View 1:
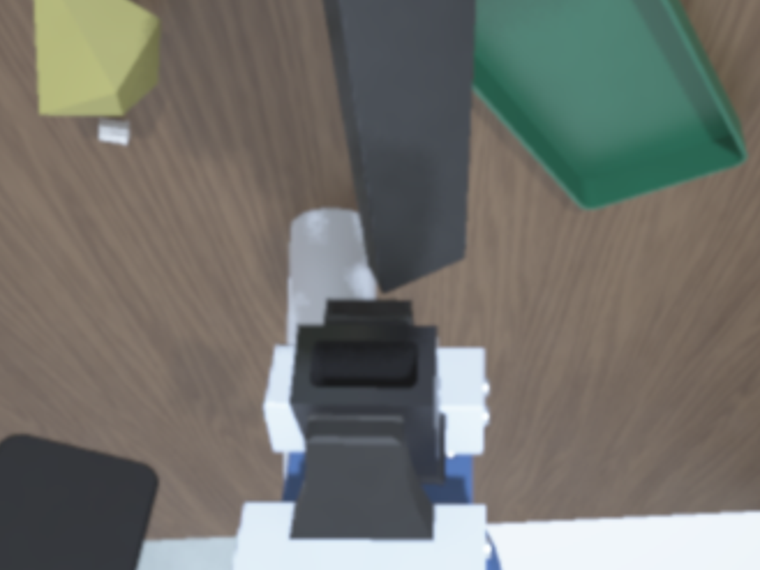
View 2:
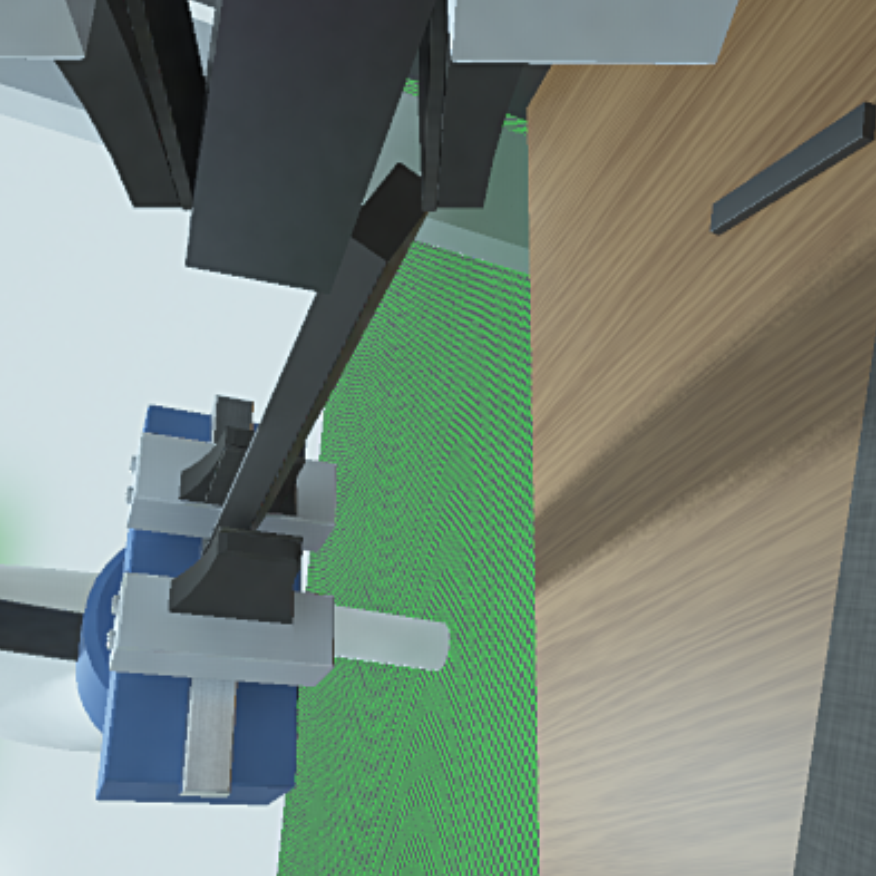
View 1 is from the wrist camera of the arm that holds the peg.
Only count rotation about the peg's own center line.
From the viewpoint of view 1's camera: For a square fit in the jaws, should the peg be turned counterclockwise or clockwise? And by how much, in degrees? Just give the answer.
28° clockwise
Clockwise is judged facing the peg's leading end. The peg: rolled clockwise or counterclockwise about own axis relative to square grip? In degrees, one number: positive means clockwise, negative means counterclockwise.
28
